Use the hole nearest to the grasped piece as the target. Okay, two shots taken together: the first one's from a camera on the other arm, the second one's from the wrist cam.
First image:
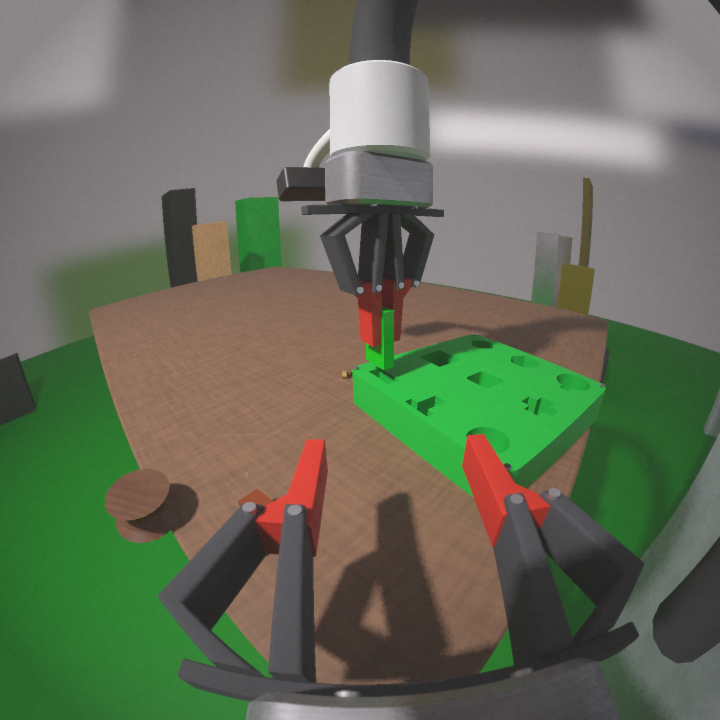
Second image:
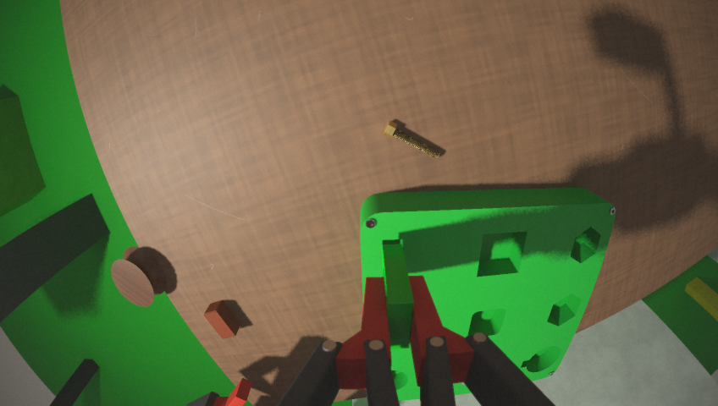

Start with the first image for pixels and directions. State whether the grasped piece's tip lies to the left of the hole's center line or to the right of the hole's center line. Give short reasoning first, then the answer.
Tip at [379, 363], hole at [383, 375]
Gap along the axis ≈ 9.6 mm
Pushed straight in, it lands at [379, 374]
Its miss has a component of 4.0 px to the left
Scale that way ≈ 1.23 px/mm
Offset = 4.0 / 1.23 = 3.3 mm
=> Left

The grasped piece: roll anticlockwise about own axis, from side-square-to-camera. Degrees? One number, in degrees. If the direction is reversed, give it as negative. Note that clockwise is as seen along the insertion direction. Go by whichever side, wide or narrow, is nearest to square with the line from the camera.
34

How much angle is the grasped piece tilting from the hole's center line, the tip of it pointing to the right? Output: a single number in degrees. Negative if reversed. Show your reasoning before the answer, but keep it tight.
Tip at [379, 363]
10 mm back along its center line: [379, 352]
If it were straight, that would be at [379, 352]
The difference has a component of 0.1 px to the left
At about 1.26 px/mm, that's 0.1 / 1.26 = 0.1 mm
Its back end leans asin(0.1 / 10) = 1° that way, so its tip points to the right
=> 1

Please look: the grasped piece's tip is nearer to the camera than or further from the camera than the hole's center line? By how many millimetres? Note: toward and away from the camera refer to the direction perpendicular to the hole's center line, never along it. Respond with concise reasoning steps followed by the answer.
The first image: tip at [379, 363], hole at [383, 375]
The second image: tip at [391, 265], hole at [392, 261]
Let g be the gap along the axis, d the offset away from the first image's camera, and s the offset to the right in the first image
s ≈ -3.3 mm
In the first image it looks 9.5 mm out along the axis: 0.9 g + 0.44 d = 9.5
In the second image it looks 2.0 mm out along the axis: 0.53 g - 0.61 d + 0.59 s = 2.0
Solving: g = 9.6 mm, d = 1.9 mm
=> Further, 1.9 mm

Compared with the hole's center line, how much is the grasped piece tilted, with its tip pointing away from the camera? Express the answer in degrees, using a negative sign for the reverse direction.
0
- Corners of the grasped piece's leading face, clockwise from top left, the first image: [366, 360], [375, 357], [392, 367], [383, 370]
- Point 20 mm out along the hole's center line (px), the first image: [383, 352]
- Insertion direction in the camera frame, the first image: [0.02, 0.92, 0.40]
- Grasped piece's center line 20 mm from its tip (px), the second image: [394, 288]
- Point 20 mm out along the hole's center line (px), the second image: [395, 282]
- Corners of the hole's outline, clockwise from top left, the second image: [382, 240], [403, 239], [402, 281], [382, 282]
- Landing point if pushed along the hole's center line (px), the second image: [389, 256]
